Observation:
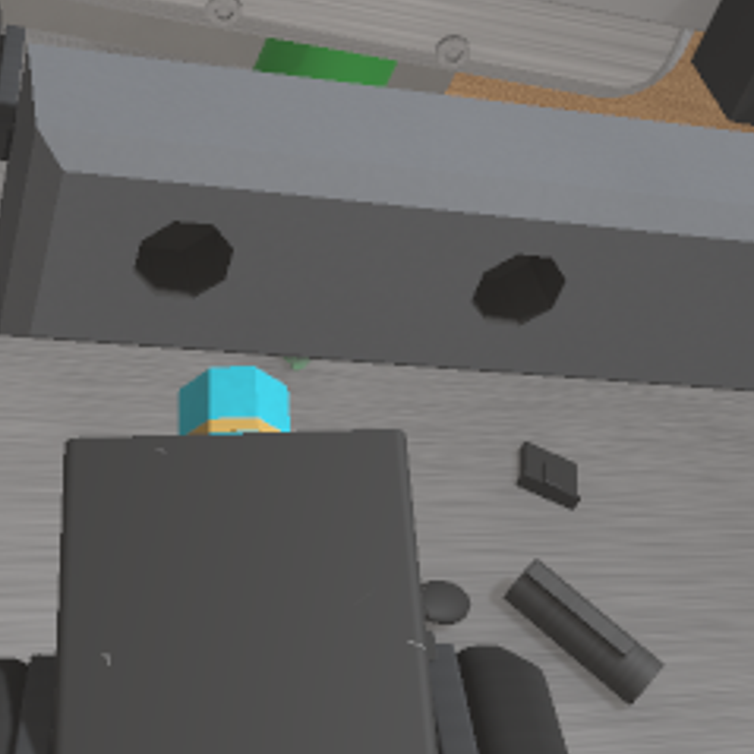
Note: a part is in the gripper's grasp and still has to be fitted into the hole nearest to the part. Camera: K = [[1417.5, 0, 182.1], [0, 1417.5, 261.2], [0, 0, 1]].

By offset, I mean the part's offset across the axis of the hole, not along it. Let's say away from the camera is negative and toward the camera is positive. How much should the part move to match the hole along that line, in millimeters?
-8.2 mm
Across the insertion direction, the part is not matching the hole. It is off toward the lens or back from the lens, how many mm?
Toward the lens, 8.2 mm.
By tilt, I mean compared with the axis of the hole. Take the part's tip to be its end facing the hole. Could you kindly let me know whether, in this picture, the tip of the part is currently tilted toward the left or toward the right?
The tip is tilted toward the right.
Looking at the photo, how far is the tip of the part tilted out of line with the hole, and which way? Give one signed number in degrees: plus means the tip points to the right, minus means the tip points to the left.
9°
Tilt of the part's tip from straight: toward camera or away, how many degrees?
Toward, 6°
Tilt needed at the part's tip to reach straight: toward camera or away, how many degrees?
Away, 6°
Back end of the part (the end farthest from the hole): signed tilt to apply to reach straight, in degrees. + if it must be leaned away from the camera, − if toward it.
-6°
